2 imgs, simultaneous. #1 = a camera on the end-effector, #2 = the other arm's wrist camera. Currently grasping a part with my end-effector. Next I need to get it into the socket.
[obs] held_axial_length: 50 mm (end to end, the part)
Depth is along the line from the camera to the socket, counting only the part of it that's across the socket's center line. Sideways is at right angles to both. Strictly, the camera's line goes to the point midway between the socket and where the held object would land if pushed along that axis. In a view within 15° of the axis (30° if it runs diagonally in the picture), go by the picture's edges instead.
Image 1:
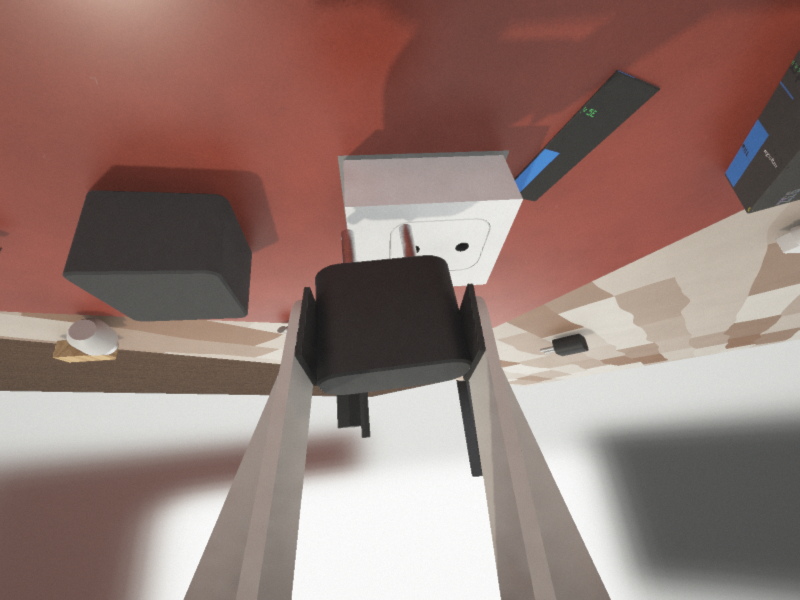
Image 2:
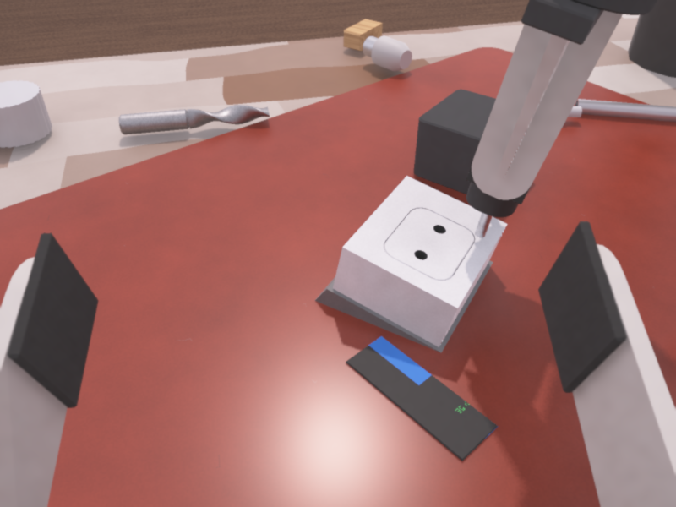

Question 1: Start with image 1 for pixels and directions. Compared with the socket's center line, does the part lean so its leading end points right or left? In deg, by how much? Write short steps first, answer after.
Leading end at (376, 229)
50 mm back along its center line: (396, 378)
If it were straight, that would be at (391, 374)
The difference has a component of 3.1 px right
At about 3.9 px/mm, that's 3.1 / 3.9 = 0.8 mm
Its back end leans asin(0.8 / 50) = 1° that way, so its leading end points left
Answer: 1° left

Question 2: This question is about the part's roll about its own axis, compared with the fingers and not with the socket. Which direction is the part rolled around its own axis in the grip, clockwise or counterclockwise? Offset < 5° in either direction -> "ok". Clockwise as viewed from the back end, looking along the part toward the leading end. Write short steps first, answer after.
Across its leading end, its midline runs from (341, 233) to (411, 226)
Square in the fingers, that would run from (341, 233) to (411, 226)
So it's rolled about 0°
Answer: ok

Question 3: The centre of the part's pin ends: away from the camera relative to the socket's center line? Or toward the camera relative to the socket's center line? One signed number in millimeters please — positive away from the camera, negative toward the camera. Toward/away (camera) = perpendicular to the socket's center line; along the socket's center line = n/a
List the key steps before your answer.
Image 1: leading end at (376, 229), socket at (437, 248)
Image 2: leading end at (486, 222), socket at (430, 241)
Let g be the gap along the axis, d the offset away from image 1's camera, and s the offset to the right in image 1
s ≈ -20.2 mm
In image 1 it looks -10.7 mm out along the axis: 0.77 g + 0.63 d + 0.06 s = -10.7
In image 2 it looks 18.7 mm across the axis (right is positive): -1.0 d = 18.7
Solving: g = 3.0 mm, d = -18.7 mm
Answer: -18.7

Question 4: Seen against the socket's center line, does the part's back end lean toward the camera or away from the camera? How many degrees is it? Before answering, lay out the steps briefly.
If it were straight, the part would be seen about 46° from end-on
It's seen about 49° from end-on
Its back end leans 49 - 46 = 3° away from the camera, so its leading end points toward the camera
Answer: 3° away

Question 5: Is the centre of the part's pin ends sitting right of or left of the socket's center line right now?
left

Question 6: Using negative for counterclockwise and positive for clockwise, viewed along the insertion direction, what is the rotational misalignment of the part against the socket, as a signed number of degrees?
-2°
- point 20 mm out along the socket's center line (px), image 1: (447, 292)
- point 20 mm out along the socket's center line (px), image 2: (445, 203)
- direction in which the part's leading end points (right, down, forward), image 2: [-0.10, 0.71, 0.70]
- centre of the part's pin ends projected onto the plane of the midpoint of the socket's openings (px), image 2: (484, 228)
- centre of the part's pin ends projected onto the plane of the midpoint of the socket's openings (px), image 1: (375, 222)
